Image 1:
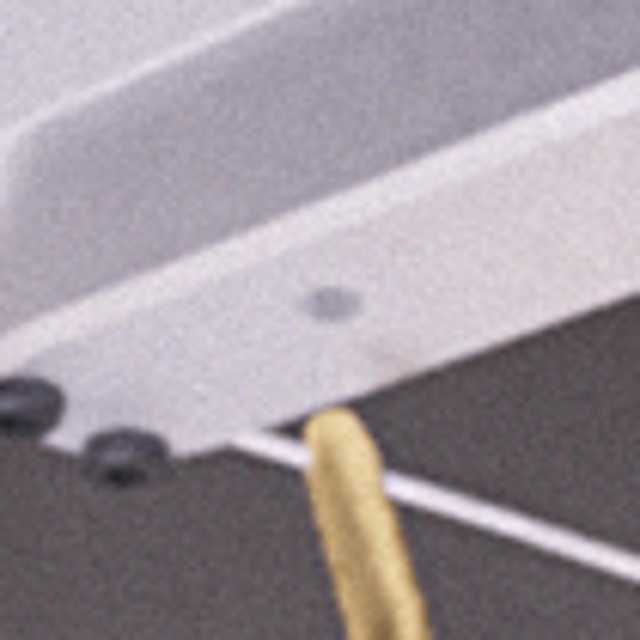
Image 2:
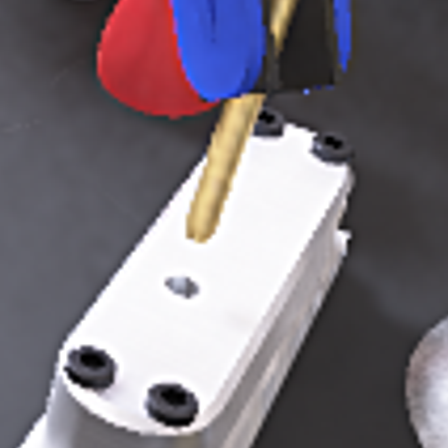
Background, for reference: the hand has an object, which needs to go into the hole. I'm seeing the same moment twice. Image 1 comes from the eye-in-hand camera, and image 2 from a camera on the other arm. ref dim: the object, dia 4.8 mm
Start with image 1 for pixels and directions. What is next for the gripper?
Swing the object's tail end 15° left and 14° farther from the camera, pivoting on its tip. Then slide it straight in.

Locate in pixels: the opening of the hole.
(330, 305)

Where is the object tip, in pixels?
(330, 427)

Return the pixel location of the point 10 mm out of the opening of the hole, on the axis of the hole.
(330, 456)

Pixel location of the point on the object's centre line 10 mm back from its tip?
(370, 565)

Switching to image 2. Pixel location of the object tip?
(196, 240)

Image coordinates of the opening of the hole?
(183, 286)

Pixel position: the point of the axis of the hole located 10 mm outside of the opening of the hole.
(199, 229)

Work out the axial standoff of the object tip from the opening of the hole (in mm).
8.2

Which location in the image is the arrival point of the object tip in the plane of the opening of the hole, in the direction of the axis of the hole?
(182, 286)

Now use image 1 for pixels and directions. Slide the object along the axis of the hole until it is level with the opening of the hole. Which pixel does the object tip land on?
(330, 304)
